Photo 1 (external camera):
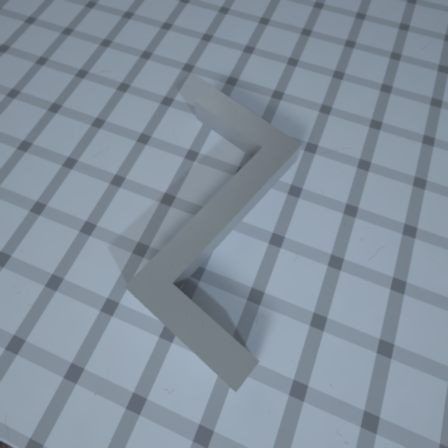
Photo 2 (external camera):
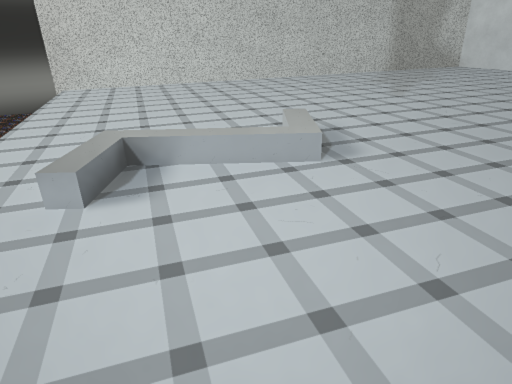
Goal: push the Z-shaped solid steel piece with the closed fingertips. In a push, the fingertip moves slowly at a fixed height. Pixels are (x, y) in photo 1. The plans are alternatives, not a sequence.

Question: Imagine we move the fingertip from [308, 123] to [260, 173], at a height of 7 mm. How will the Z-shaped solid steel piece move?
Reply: It slides along with almost no turn.

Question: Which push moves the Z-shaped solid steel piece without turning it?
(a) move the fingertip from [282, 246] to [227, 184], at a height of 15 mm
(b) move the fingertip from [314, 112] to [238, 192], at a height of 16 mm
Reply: (b)

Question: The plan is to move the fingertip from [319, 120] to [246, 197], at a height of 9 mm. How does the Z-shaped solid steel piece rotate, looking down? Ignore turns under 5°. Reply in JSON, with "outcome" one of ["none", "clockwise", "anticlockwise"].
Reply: {"outcome": "none"}
